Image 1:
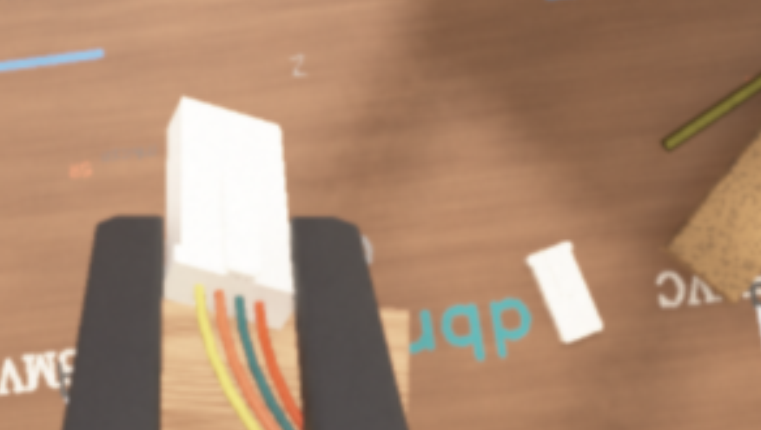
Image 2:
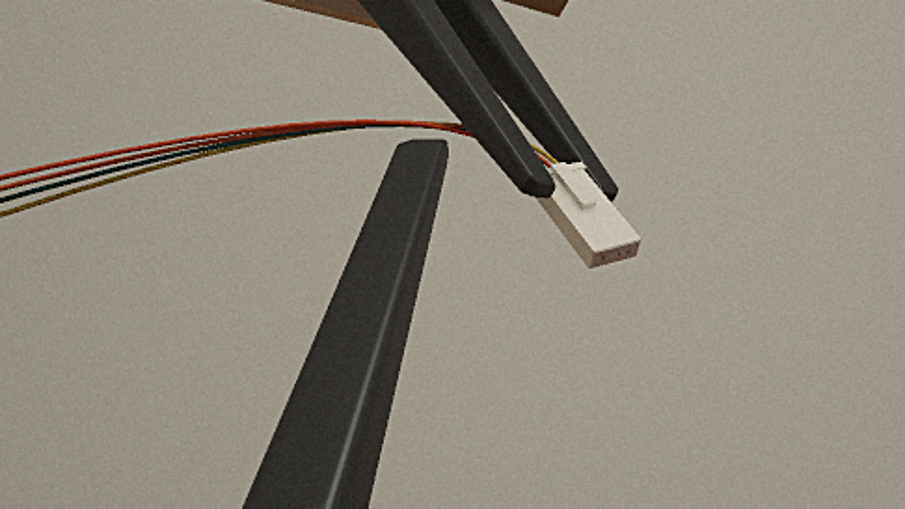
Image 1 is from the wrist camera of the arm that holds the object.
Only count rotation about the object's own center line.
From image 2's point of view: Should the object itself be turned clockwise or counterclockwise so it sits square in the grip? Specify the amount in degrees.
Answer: 20.3° clockwise

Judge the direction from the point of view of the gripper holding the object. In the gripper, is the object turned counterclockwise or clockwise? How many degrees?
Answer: 20.3° clockwise

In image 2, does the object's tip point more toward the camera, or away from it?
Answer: toward
